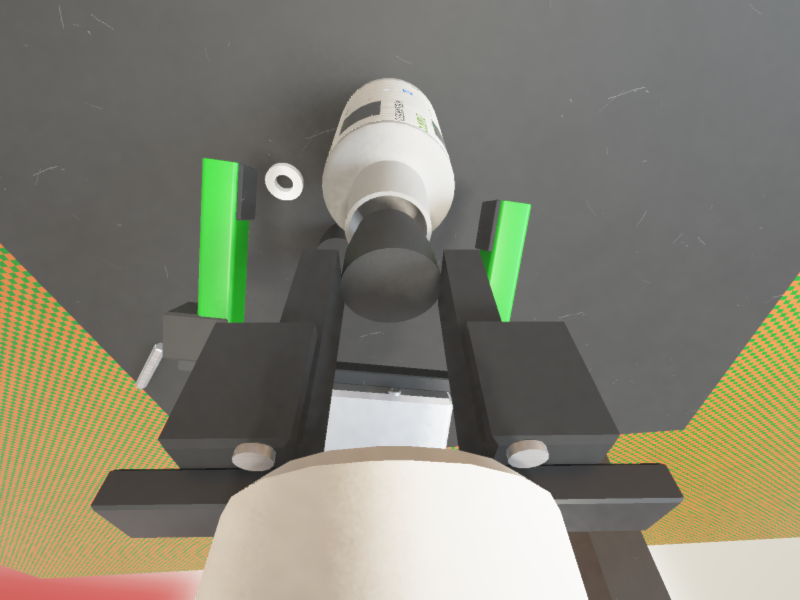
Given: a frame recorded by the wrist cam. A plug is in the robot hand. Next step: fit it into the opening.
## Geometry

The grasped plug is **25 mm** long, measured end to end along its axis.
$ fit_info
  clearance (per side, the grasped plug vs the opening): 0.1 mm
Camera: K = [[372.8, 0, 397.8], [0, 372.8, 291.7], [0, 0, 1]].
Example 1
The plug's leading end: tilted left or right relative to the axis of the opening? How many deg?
3° left
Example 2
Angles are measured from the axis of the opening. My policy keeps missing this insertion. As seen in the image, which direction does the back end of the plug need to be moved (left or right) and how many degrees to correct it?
Left, 3 degrees
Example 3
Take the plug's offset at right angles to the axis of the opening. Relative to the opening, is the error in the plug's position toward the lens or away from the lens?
Toward the lens
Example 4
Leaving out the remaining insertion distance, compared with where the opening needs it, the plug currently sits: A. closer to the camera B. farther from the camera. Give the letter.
A
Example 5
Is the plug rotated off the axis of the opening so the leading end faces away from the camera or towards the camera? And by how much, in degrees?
3° towards
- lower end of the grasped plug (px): (387, 236)
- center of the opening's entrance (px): (388, 231)
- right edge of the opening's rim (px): (427, 232)
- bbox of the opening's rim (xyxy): [349, 195, 427, 263]
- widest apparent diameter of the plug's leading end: 63 px
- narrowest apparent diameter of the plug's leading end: 52 px
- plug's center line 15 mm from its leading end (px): (389, 265)
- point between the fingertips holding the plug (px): (391, 273)
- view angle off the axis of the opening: 32°
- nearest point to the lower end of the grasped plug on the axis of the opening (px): (388, 244)
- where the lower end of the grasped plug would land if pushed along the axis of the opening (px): (387, 223)
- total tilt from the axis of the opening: 4°
